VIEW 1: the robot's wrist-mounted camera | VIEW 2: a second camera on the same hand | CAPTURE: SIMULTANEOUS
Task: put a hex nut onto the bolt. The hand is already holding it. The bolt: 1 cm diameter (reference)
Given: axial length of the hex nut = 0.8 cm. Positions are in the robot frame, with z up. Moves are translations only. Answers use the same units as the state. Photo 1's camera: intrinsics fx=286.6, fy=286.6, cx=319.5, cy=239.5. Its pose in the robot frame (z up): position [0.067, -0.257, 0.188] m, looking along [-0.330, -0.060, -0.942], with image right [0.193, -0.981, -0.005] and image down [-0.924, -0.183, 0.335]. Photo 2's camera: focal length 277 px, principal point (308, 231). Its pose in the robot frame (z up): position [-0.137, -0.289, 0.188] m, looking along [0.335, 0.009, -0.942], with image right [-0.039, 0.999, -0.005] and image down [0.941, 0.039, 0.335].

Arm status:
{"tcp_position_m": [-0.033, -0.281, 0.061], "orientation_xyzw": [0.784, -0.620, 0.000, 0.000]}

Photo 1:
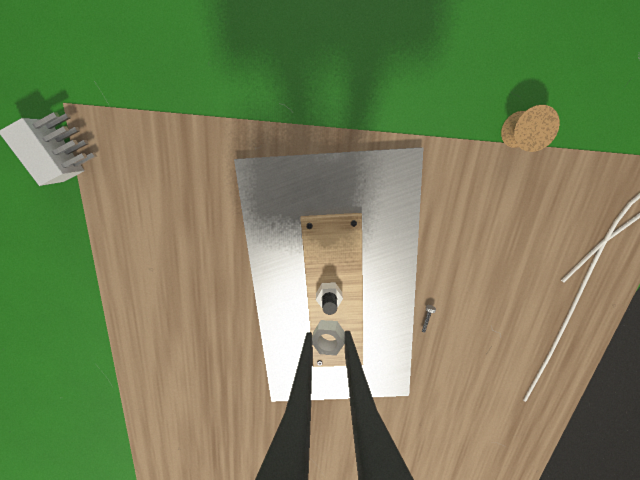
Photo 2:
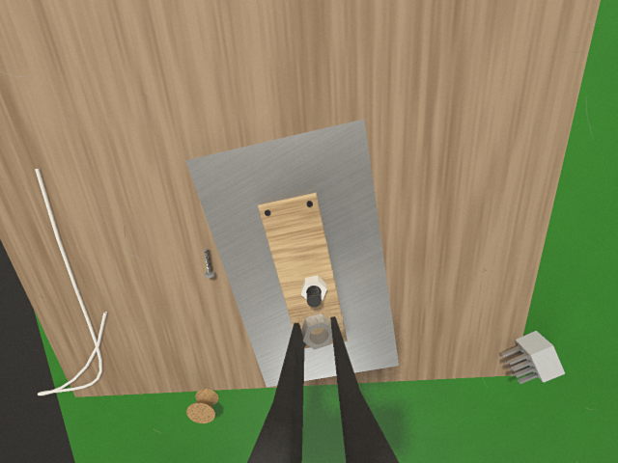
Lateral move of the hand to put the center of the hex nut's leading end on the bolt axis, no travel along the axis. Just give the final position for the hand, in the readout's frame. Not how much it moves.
[-0.034, -0.282, 0.061]
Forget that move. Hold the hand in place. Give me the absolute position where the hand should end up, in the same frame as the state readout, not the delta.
[-0.033, -0.281, 0.061]
